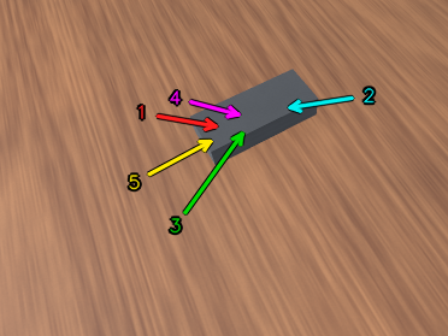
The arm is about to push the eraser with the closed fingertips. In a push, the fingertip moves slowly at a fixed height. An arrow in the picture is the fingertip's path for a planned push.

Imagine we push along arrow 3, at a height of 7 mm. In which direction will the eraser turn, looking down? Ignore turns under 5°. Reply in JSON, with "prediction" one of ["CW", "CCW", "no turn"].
{"prediction": "CW"}
